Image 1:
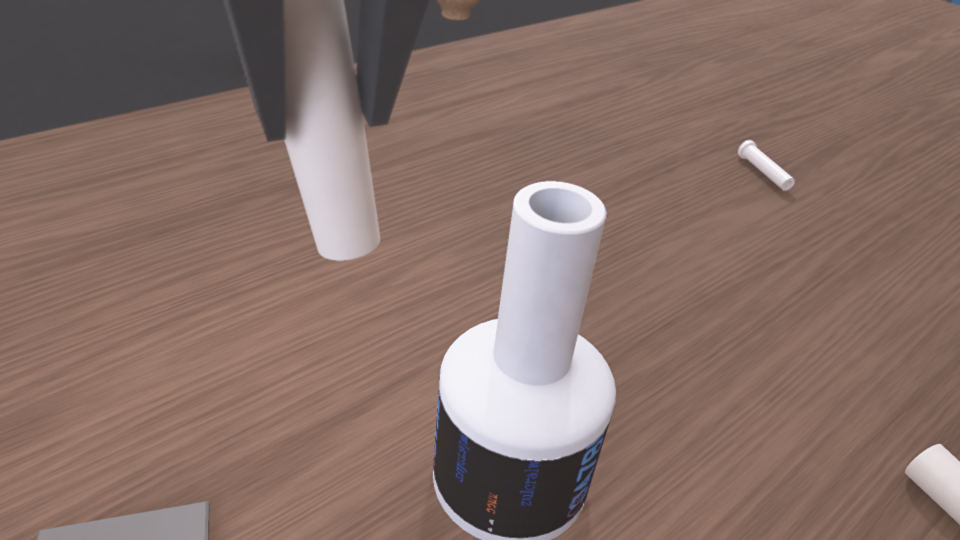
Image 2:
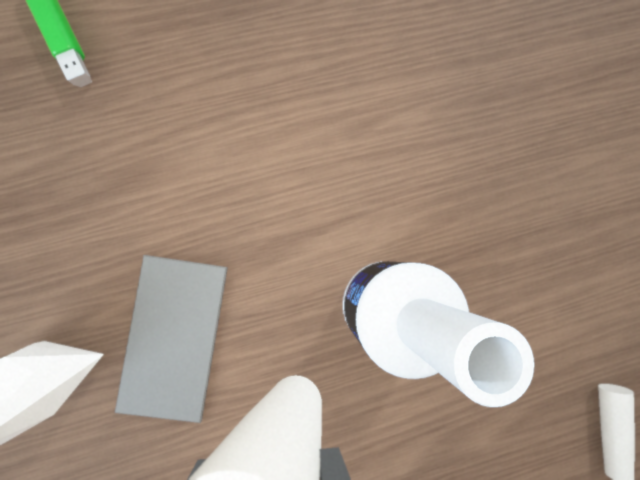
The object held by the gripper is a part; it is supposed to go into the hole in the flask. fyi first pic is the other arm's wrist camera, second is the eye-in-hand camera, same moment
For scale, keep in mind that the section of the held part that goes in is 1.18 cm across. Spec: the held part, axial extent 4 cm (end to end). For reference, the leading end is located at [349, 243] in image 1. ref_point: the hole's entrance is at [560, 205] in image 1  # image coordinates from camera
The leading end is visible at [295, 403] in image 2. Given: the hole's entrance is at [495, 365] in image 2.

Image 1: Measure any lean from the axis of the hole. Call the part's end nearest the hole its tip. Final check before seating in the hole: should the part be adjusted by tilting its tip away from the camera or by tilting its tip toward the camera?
It should be adjusted by tilting its tip 5° away from the camera.
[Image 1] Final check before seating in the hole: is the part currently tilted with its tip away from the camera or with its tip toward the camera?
It is tilted with its tip 5° toward the camera.
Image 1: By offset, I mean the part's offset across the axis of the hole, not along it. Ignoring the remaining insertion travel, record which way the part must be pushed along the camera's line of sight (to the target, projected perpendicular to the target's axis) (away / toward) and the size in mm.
Away, 23.0 mm
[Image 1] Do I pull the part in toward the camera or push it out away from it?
Push it out away from the camera, 23.0 mm.
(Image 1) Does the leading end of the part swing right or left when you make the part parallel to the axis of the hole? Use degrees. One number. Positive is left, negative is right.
10
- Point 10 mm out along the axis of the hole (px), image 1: [568, 159]
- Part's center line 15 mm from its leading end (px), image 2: [282, 433]
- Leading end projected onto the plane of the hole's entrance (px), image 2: [295, 394]
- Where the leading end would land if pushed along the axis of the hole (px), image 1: [349, 262]
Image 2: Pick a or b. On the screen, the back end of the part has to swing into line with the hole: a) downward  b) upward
a
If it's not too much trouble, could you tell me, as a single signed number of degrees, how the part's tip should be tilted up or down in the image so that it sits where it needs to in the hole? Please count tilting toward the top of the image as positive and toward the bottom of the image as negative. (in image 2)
+8°
